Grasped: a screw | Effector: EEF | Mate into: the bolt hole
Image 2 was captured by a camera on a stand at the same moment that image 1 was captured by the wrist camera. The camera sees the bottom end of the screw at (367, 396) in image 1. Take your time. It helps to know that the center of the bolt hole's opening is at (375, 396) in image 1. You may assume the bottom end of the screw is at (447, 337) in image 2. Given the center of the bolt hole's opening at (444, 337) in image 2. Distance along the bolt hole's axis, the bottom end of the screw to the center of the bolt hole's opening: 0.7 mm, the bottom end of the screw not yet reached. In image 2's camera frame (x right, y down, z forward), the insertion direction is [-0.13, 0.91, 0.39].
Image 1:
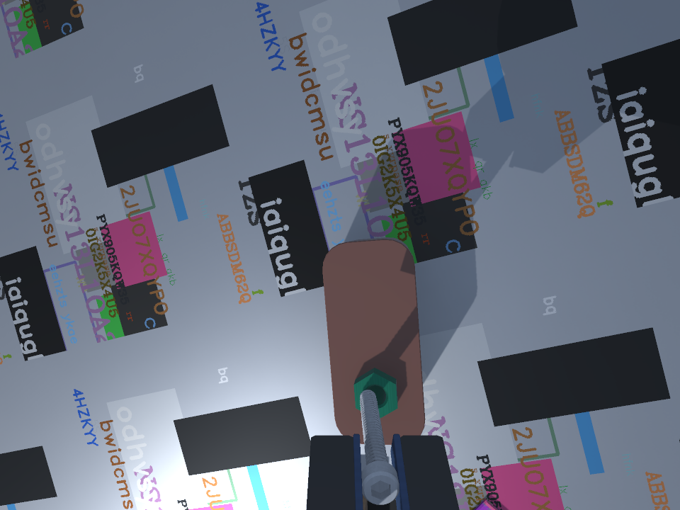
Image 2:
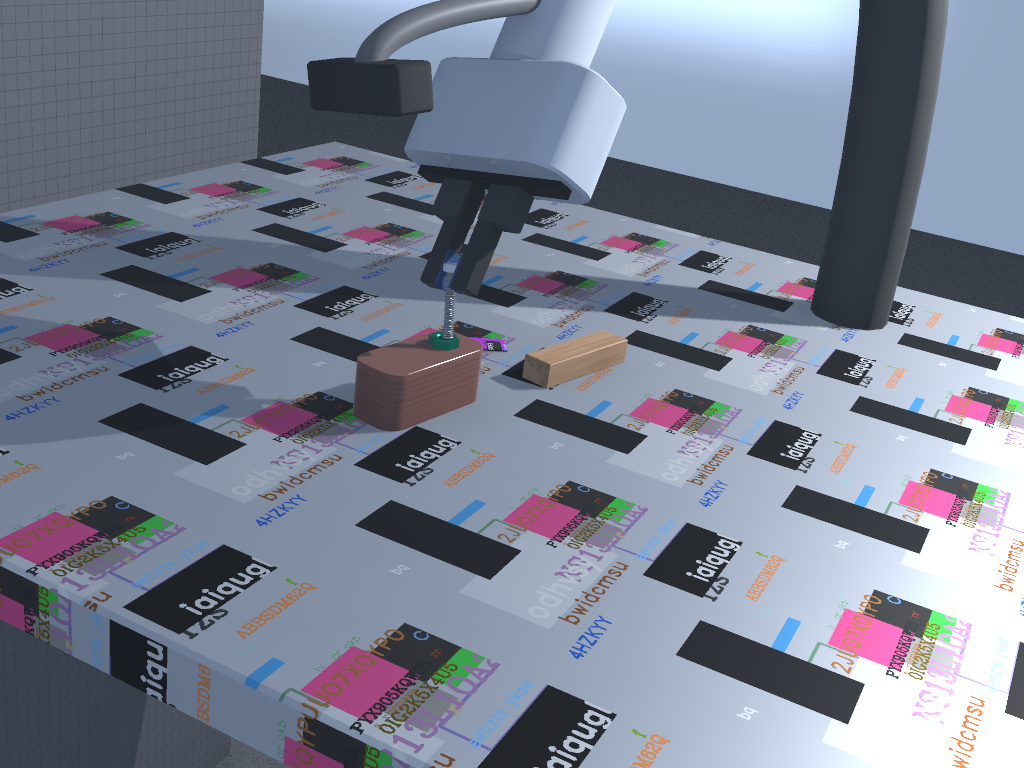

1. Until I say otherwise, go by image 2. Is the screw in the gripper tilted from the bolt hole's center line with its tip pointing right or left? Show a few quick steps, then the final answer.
Tip at (447, 337)
30 mm back along its center line: (450, 283)
If it were straight, that would be at (453, 285)
The difference has a component of 3.3 px left
At about 1.85 px/mm, that's 3.3 / 1.85 = 1.8 mm
Its tail end leans asin(1.8 / 30) = 3° that way, so its tip points right
Answer: right
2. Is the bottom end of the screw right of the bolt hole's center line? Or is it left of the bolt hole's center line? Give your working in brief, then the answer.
Tip at (447, 337), bolt hole at (444, 337)
Gap along the axis ≈ 0.7 mm
Pushed straight in, it lands at (447, 338)
Its miss has a component of 3.7 px right
Scale that way ≈ 1.82 px/mm
Offset = 3.7 / 1.82 = 2.0 mm
Answer: right
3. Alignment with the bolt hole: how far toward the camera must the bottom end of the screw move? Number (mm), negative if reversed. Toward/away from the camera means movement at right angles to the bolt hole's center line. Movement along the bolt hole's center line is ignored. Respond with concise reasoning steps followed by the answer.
Image 2: tip at (447, 337), bolt hole at (444, 337)
Image 1: tip at (367, 396), bolt hole at (375, 396)
Let g be the gap along the axis, d the offset away from image 2's camera, and s the offset to the right in image 2
s ≈ 2.0 mm
In image 2 it looks -0.1 mm out along the axis: 0.93 g + 0.36 d = -0.1
In image 1 it looks -2.7 mm across the axis (right is positive): 0.78 d - 0.63 s = -2.7
Solving: g = 0.6 mm, d = -1.8 mm
Answer: -1.8
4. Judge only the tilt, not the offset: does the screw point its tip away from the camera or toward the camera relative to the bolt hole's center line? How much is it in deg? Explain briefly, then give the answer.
Tip at (447, 337)
30 mm back along its center line: (450, 283)
If it were straight, that would be at (453, 285)
The difference has a component of 3.2 px away from the camera
At about 0.6 px/mm, that's 3.2 / 0.6 = 5.3 mm
Its tail end leans asin(5.3 / 30) = 10° that way, so its tip points toward the camera
Answer: toward, 10°
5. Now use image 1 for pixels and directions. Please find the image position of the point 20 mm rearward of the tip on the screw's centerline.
(372, 433)
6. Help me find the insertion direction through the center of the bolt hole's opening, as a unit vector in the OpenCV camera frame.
[0.17, -0.07, 0.98]
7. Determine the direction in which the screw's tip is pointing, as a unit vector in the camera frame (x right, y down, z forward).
[0.00, -0.16, 0.99]
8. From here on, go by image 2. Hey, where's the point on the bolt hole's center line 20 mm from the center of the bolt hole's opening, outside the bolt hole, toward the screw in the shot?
(448, 302)
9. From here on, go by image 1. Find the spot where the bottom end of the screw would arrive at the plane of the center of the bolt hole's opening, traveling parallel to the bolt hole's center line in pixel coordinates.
(367, 396)
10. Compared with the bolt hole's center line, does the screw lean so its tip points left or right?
left
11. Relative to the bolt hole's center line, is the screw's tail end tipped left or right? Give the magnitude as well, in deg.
right, 10°
